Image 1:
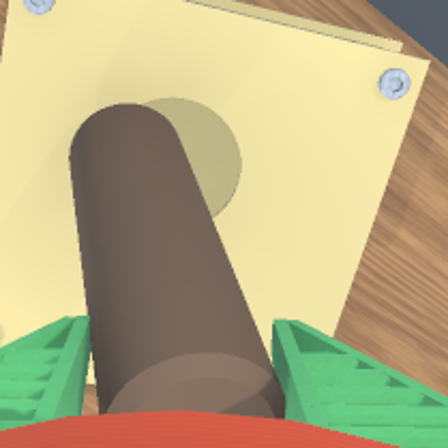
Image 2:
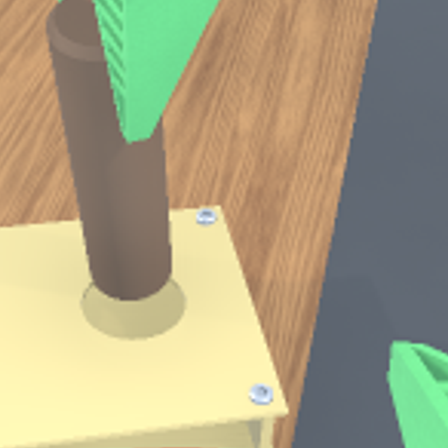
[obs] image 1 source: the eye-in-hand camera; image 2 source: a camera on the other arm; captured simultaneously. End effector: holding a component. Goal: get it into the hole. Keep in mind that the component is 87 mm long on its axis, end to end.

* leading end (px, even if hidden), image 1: (125,154)
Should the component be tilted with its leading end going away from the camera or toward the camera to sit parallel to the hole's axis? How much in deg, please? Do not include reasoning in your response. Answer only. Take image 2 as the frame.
11.3° toward
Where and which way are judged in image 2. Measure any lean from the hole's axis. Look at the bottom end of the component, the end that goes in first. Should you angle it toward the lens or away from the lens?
toward
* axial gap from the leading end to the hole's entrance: 2.3 mm
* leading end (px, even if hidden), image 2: (131,271)
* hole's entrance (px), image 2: (133,302)
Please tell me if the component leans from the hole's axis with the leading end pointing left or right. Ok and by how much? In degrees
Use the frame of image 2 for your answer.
3.5° right
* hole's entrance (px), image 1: (172,166)
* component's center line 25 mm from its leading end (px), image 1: (139,209)
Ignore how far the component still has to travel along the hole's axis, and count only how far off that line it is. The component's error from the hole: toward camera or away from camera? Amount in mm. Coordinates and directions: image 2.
Away from camera, 9.9 mm.
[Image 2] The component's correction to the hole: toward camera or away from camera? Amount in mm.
Toward camera, 9.9 mm.
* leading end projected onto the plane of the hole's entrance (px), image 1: (125,151)
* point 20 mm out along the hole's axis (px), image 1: (170,197)
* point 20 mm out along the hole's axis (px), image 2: (132,245)
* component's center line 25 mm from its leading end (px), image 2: (124,212)
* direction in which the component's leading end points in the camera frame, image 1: [-0.15, -0.55, 0.82]
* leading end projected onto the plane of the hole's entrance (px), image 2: (131,277)
